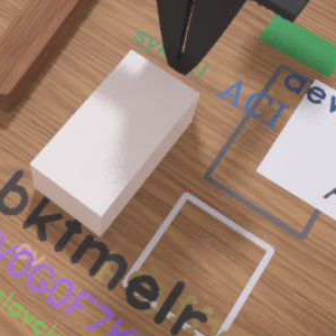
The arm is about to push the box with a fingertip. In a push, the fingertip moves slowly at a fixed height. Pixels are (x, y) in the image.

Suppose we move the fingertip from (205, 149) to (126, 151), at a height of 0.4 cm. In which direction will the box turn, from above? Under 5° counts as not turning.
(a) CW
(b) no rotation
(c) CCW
c
